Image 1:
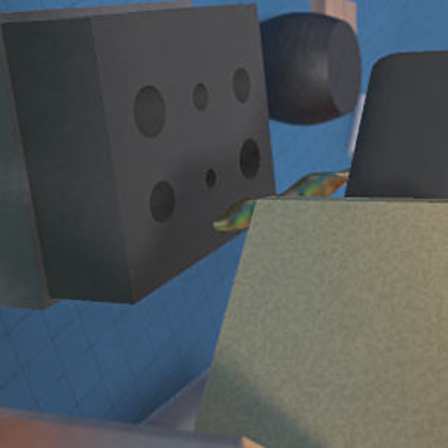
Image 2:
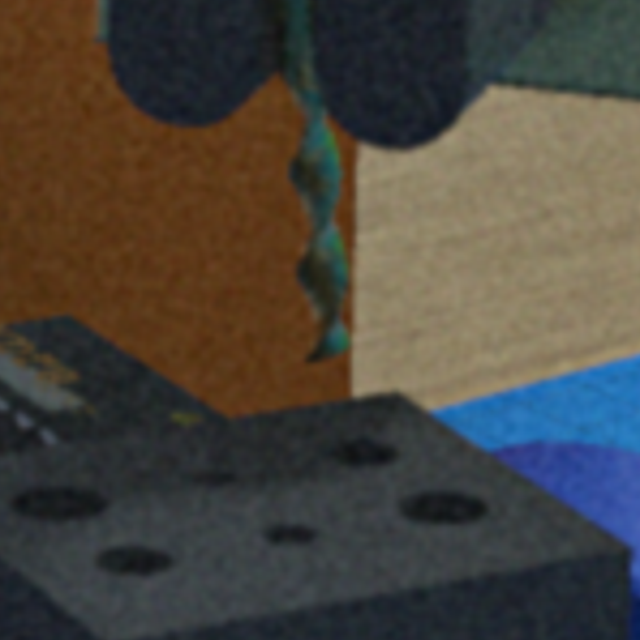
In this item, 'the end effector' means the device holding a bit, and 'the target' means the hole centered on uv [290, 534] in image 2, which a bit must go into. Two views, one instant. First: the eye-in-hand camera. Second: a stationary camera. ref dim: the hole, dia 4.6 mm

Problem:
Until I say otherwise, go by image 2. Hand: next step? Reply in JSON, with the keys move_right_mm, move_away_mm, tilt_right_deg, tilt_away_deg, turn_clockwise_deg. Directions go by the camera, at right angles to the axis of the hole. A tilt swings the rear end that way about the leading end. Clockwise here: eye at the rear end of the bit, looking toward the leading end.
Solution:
{"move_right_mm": -2.7, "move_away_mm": -21.2, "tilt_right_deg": 4, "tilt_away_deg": 23, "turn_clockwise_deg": 0}
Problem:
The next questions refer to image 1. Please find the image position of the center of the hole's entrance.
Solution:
(200, 97)
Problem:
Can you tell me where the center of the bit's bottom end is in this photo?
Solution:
(218, 223)
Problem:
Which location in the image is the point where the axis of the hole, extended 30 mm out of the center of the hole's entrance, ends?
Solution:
(371, 93)
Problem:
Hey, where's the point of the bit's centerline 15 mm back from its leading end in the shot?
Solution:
(308, 189)
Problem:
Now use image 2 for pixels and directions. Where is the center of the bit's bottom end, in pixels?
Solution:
(327, 351)
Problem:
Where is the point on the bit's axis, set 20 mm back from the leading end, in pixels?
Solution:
(313, 171)
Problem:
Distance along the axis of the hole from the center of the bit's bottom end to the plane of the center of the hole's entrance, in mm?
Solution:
8.2 mm
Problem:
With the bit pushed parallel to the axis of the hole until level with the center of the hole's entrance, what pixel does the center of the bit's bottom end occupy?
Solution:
(325, 442)
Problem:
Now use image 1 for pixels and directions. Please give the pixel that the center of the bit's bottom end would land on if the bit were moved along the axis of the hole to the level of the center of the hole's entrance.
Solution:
(172, 221)
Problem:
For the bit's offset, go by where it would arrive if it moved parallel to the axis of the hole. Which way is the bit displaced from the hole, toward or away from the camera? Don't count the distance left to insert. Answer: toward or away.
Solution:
toward
